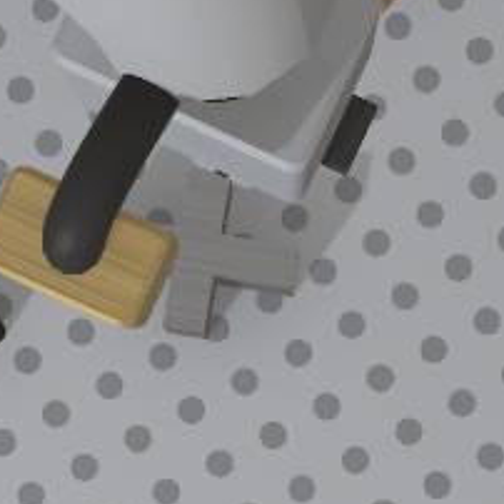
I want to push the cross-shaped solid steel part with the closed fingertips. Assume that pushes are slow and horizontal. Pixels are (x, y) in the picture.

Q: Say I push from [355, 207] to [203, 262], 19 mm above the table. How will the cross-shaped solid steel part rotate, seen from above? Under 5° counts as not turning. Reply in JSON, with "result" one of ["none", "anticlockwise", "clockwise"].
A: {"result": "clockwise"}
